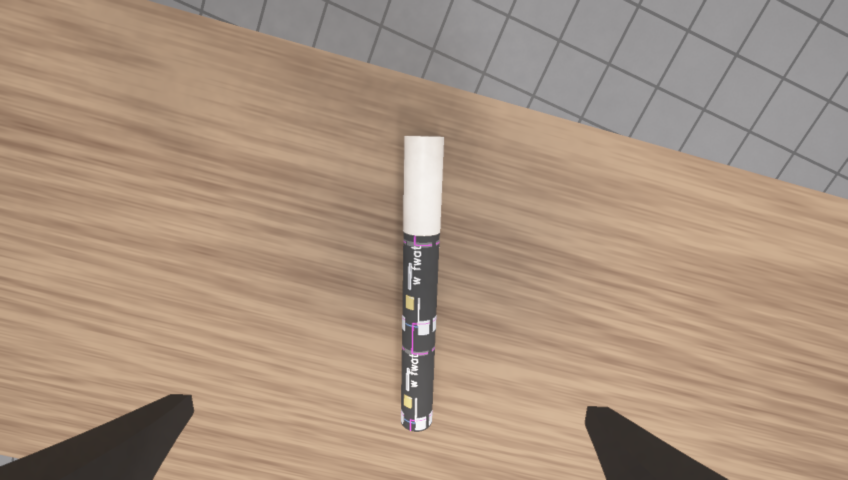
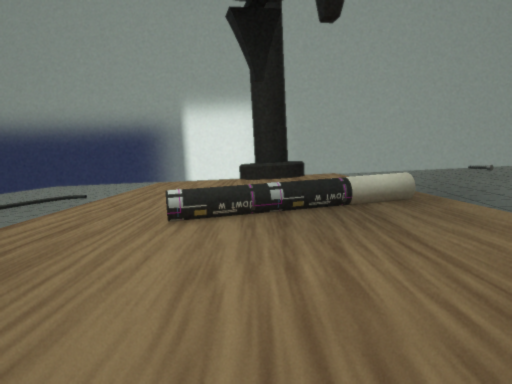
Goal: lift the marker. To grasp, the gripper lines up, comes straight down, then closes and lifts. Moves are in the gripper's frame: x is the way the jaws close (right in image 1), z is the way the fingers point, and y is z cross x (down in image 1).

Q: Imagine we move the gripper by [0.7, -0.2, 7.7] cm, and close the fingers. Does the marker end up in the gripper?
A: Yes.

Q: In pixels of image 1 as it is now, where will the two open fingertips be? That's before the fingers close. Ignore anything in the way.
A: [305, 286] and [537, 293]
